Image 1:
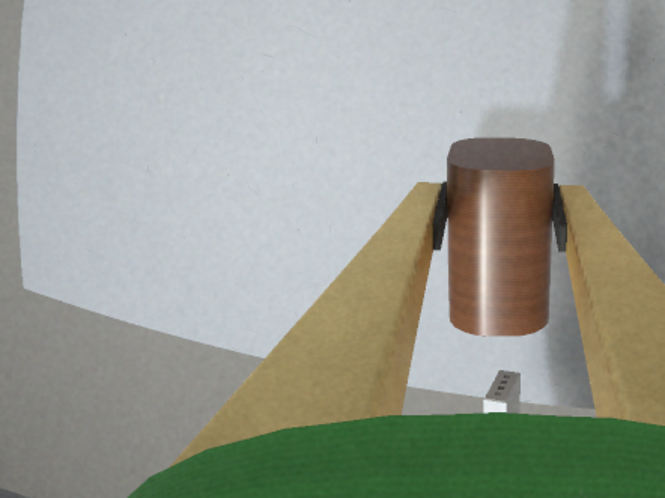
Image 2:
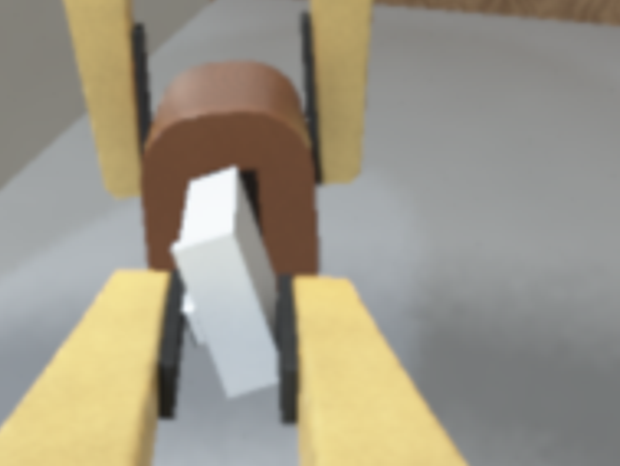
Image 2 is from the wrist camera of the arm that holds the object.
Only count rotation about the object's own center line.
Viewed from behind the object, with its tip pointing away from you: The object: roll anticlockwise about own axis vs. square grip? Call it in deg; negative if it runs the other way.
+21.2
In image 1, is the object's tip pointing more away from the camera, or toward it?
toward
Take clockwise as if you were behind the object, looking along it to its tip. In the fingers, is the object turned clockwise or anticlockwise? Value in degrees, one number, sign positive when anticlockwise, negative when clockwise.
+21.2
